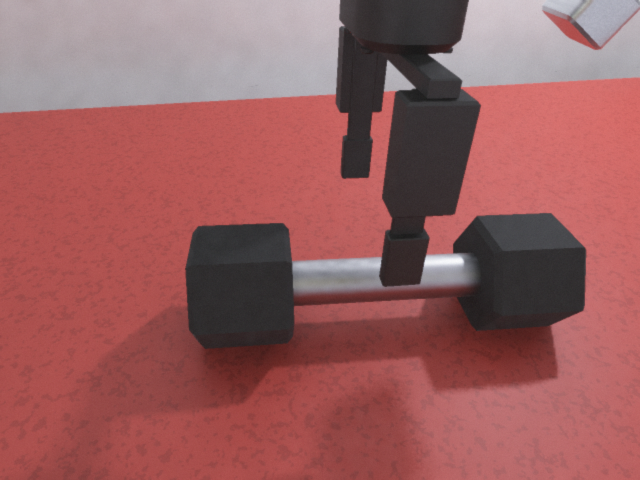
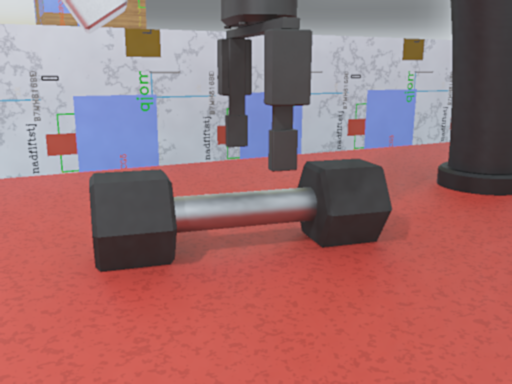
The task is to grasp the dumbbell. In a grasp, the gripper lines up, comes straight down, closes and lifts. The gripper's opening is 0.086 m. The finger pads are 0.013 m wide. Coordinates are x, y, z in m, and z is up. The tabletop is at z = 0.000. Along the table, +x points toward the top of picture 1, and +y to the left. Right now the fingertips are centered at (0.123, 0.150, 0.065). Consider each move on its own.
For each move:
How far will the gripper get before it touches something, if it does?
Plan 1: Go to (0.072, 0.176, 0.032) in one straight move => About 0.055 m
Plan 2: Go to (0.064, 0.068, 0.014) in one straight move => About 0.064 m
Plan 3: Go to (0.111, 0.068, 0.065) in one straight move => All the way
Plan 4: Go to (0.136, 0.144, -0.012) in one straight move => About 0.067 m
